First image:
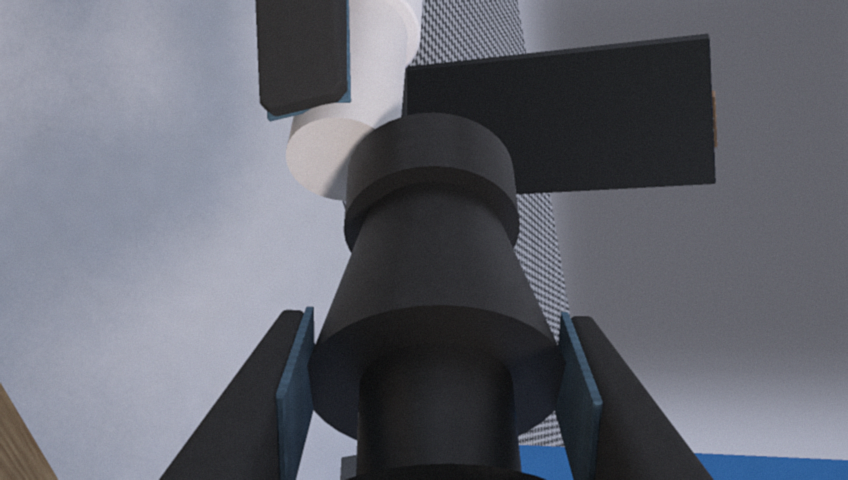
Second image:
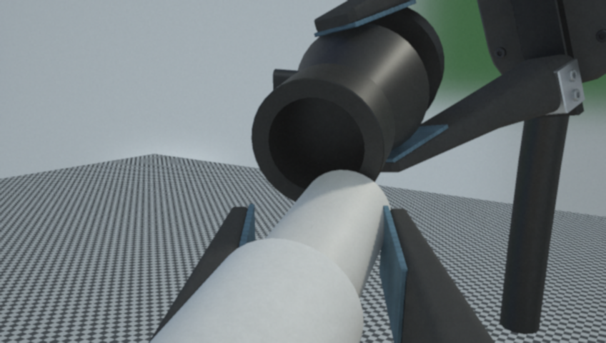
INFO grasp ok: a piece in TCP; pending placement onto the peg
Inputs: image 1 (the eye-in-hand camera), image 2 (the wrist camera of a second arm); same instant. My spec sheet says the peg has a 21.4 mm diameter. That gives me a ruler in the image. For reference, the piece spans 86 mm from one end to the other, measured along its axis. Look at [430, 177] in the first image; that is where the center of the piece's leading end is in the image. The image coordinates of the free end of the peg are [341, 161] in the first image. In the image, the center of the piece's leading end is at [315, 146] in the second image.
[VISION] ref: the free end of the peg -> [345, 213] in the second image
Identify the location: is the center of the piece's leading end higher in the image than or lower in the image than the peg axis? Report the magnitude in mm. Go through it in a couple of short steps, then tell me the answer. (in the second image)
Leading end at [315, 146], peg at [345, 213]
Gap along the axis ≈ 0.9 mm
Pushed straight on, it lands at [314, 147]
Its miss has a component of 62.3 px toward the top of the picture
Scale that way ≈ 4.03 px/mm
Offset = 62.3 / 4.03 = 15.5 mm
=> 15.5 mm higher

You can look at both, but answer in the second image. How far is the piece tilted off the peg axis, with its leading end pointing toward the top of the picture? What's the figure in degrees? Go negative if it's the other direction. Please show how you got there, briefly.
Leading end at [315, 146]
50 mm back along its center line: [361, 90]
If it were straight, that would be at [362, 98]
The difference has a component of 7.9 px toward the top of the picture
At about 3.24 px/mm, that's 7.9 / 3.24 = 2.4 mm
Its back end leans asin(2.4 / 50) = 3° that way, so its leading end points toward the bottom of the picture
=> -3
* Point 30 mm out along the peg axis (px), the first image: [323, 280]
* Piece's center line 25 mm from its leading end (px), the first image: [432, 275]
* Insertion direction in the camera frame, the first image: [0.03, -0.73, 0.68]
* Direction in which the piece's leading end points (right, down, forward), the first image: [-0.01, -0.73, 0.68]
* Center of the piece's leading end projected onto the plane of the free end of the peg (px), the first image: [430, 174]
